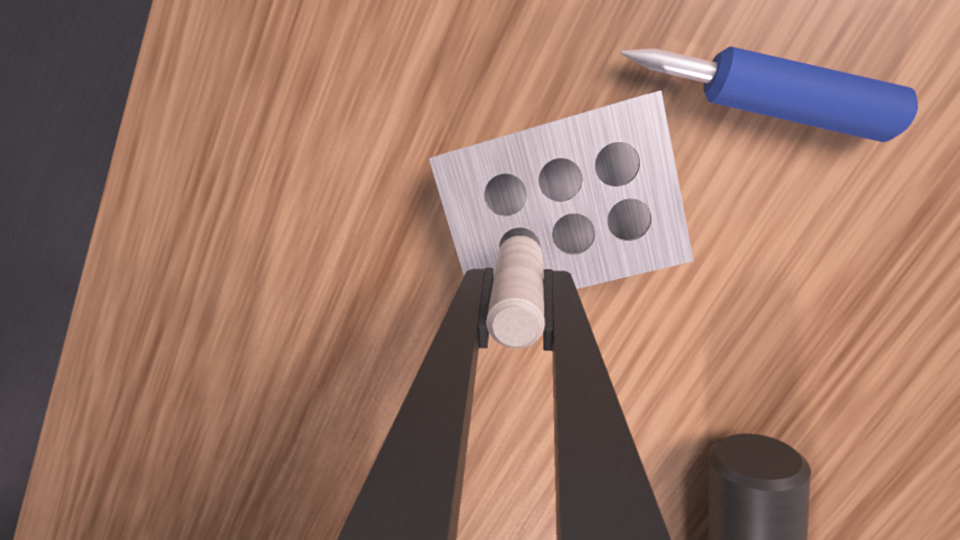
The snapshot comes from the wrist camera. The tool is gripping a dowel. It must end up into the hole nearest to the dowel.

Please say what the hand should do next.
Tilt the dowel's rear end 8° up in the image, pivoting on its tip. Move the dowel 0.7 mm down in the image. Then push it straight in.
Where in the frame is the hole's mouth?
(519, 248)
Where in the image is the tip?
(520, 254)
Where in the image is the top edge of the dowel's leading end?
(520, 238)
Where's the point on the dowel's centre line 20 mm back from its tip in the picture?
(517, 289)
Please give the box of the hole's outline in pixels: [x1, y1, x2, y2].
[498, 227, 540, 267]
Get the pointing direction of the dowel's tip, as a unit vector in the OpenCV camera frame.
[0.10, -0.41, 0.91]
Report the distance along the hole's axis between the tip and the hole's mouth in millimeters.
Unclear from nearly end-on: about 7 to 23 mm. A side view would settle it.
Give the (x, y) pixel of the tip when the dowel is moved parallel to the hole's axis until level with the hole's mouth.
(521, 245)
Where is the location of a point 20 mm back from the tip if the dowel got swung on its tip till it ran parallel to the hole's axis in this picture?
(518, 276)
